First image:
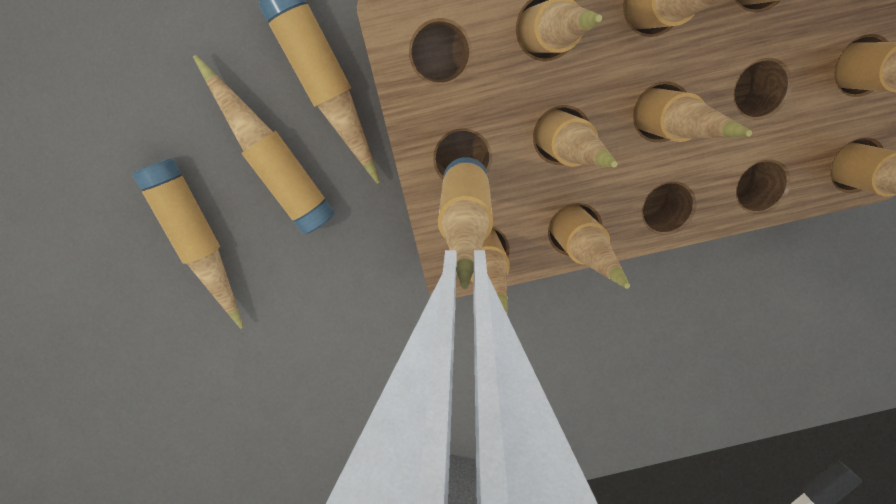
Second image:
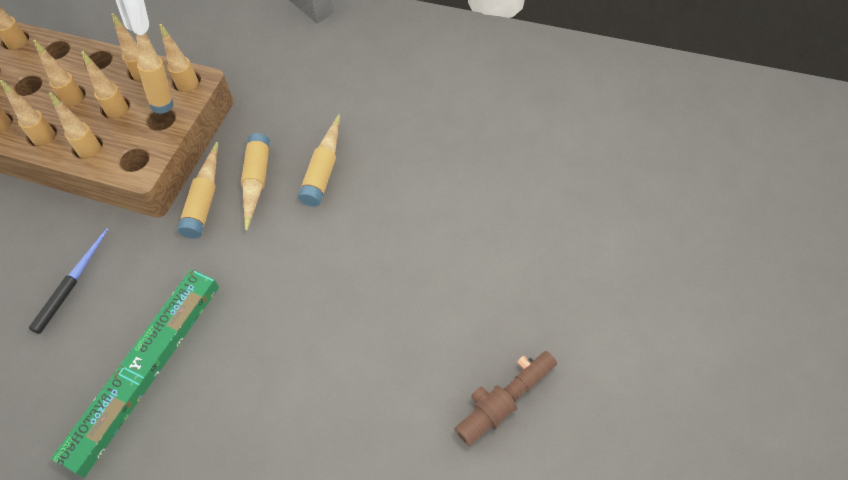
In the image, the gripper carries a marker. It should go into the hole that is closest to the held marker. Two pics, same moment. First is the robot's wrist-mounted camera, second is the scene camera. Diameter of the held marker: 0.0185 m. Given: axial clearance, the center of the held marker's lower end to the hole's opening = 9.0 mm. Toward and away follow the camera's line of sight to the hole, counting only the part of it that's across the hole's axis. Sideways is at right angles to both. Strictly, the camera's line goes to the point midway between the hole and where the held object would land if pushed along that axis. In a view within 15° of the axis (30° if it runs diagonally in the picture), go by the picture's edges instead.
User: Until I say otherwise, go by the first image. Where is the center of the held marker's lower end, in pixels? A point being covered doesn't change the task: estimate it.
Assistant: [465, 178]
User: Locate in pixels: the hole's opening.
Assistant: [462, 158]
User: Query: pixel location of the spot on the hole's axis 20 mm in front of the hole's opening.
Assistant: [467, 168]
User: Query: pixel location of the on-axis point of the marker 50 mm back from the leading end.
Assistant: [465, 226]
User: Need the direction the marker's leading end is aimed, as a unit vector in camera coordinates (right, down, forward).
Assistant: [0.03, -0.44, 0.90]
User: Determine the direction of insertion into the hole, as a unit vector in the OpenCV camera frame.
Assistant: [-0.07, -0.35, 0.94]
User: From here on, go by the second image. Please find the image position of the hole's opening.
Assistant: [160, 118]
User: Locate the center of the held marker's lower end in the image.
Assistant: [161, 105]
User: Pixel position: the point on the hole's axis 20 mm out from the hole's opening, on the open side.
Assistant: [152, 102]
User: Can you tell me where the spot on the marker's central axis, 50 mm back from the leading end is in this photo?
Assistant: [148, 59]
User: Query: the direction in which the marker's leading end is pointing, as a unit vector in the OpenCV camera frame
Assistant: [-0.09, 0.54, 0.83]
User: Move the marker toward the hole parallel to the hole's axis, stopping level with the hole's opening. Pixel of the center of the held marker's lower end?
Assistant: [165, 113]
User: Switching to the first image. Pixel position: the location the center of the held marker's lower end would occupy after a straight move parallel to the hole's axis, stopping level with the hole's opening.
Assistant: [463, 173]
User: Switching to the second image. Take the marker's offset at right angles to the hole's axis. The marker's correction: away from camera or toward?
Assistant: Toward the camera.
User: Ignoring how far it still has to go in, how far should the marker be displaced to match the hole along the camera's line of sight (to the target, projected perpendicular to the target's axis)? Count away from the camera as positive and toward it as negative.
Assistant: -4 mm
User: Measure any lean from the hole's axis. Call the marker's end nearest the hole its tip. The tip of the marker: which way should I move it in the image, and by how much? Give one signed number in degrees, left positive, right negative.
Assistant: -8°
